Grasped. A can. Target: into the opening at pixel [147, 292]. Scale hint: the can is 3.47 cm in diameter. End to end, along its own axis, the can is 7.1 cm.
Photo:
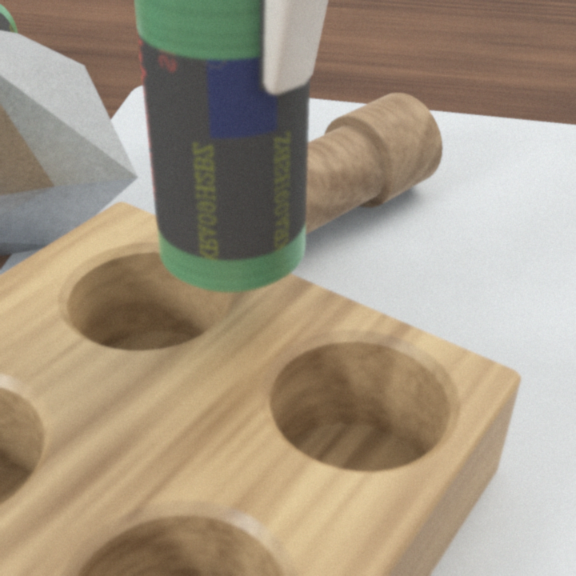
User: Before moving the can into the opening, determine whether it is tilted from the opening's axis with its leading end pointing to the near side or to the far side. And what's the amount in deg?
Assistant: far side, 0.6°

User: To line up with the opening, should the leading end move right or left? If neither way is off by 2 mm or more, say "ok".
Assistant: left

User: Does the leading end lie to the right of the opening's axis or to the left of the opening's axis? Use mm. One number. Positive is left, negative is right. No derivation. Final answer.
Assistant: -21

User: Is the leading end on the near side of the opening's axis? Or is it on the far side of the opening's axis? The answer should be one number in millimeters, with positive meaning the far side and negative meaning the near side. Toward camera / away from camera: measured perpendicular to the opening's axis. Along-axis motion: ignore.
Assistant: -3

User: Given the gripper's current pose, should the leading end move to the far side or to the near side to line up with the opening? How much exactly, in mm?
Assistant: far side, 3 mm
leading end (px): (232, 252)
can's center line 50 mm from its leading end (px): (225, 56)
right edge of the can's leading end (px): (295, 248)
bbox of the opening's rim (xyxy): [66, 246, 226, 344]
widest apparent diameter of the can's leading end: 127 px
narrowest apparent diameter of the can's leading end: 75 px
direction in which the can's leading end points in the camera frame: [-0.01, 0.78, 0.62]
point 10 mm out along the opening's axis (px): (144, 259)
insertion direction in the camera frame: [-0.02, 0.79, 0.62]
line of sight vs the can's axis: 53.7°
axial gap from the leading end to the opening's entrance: 13 mm
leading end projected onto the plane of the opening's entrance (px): (233, 295)
